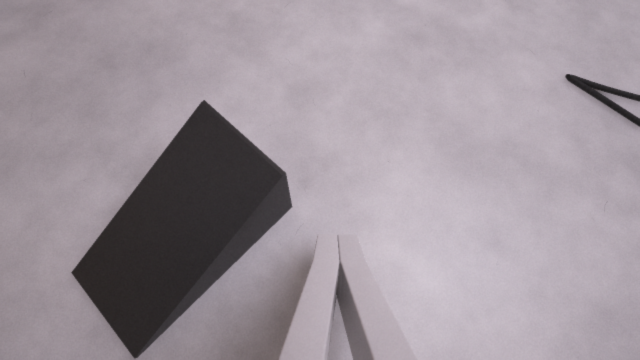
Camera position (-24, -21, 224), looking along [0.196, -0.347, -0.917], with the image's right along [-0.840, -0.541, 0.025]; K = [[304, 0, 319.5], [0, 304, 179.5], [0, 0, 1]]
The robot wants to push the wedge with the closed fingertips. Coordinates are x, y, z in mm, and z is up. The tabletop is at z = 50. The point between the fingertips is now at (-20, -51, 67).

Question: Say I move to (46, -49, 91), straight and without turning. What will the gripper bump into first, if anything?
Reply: The wedge

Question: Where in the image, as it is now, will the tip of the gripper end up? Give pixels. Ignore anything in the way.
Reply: (220, 171)

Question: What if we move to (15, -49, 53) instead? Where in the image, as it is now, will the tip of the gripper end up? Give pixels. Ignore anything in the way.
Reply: (281, 226)

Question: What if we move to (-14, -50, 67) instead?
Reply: (324, 248)
